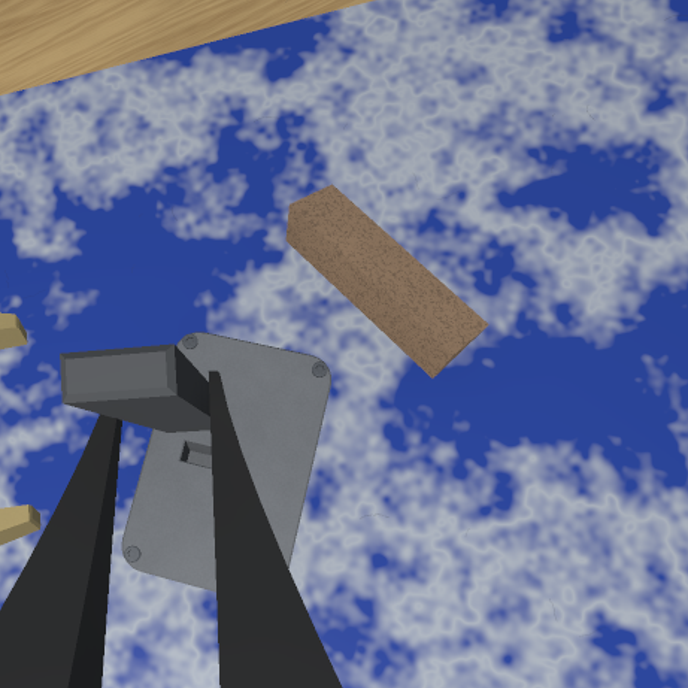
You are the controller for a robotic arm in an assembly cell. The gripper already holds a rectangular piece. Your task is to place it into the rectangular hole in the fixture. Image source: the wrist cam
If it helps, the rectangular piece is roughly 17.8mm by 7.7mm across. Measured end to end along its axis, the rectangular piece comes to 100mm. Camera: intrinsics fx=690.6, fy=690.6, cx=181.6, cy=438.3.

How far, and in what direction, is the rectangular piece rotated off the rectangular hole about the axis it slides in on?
16.8 degrees counterclockwise
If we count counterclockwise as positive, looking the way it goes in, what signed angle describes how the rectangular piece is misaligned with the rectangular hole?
16.8°
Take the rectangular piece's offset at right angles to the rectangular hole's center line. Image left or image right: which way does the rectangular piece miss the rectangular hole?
Image right
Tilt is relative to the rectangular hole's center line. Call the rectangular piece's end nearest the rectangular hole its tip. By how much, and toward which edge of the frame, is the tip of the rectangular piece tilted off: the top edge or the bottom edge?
9.9° toward the top edge
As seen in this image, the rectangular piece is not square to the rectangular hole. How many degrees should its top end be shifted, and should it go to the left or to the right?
2.8 degrees, to the right
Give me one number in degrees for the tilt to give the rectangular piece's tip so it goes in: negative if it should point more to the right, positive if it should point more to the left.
+2.8°
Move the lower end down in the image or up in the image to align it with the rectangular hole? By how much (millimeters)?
up, 0.5 mm
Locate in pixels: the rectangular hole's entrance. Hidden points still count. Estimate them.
[205, 455]
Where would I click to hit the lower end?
[197, 418]
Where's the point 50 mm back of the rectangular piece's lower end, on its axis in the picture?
[169, 402]
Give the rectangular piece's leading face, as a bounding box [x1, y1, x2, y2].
[171, 407, 224, 428]
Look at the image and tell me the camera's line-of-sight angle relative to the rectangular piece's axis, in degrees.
8.1°
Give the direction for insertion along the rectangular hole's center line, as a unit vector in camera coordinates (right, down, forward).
[0.10, 0.21, 0.97]
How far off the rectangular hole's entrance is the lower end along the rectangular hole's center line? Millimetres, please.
Can't tell exactly when looking along the axis: about 39 to 66 mm. A look from the side would help.
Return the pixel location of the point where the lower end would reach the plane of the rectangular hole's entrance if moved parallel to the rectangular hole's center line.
[209, 456]
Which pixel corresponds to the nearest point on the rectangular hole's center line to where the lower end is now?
[192, 416]
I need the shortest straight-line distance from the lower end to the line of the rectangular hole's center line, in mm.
1.7 mm
